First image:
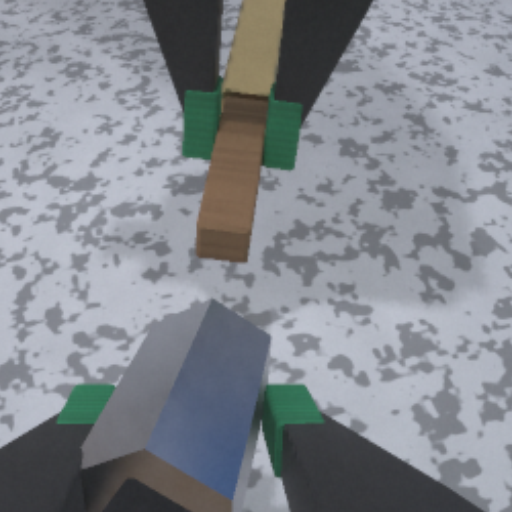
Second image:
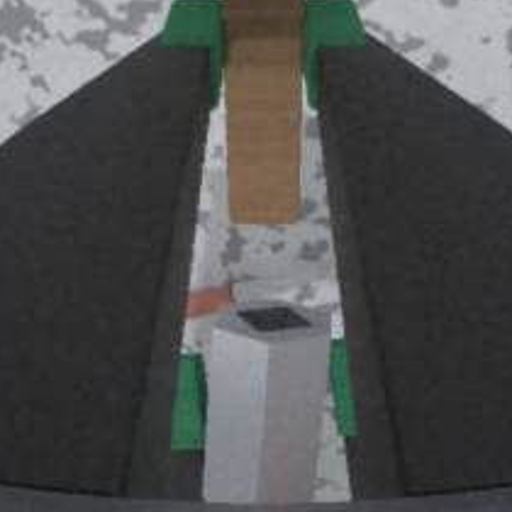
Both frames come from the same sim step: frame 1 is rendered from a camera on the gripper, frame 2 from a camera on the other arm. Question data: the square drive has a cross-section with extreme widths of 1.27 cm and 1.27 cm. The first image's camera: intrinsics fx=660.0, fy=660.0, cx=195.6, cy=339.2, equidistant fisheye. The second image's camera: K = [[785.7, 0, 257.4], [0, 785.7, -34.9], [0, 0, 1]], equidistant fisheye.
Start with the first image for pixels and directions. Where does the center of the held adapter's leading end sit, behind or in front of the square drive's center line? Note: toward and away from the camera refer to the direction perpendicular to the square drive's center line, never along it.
in front

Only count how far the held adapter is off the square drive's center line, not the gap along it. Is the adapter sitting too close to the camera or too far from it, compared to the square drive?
Too close

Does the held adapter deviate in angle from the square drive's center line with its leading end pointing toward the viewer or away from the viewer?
away

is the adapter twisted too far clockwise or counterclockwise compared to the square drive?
clockwise

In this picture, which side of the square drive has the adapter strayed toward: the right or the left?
It has strayed toward the right.

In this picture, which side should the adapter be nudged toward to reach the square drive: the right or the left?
It should be nudged toward the left.

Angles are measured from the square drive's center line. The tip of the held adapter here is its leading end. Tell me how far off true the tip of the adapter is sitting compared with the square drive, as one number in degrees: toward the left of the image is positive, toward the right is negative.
-6°

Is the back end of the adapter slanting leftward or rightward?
It slants leftward.
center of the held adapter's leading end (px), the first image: (211, 359)
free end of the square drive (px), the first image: (222, 246)
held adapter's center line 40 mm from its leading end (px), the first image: (164, 482)
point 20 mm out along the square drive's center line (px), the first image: (209, 314)
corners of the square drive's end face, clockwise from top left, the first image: (199, 227), (246, 233), (243, 263), (199, 257)
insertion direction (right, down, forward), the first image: [0.16, -0.83, 0.54]
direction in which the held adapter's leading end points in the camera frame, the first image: [0.20, -0.46, 0.86]
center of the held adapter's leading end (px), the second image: (274, 318)
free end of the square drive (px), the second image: (263, 205)
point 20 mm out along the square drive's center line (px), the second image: (263, 278)
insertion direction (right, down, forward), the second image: [-0.01, -0.92, -0.39]
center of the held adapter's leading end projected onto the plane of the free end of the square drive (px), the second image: (275, 208)
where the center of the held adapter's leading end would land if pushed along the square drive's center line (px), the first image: (231, 244)

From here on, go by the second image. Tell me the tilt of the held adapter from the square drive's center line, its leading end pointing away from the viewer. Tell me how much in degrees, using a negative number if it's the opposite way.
29
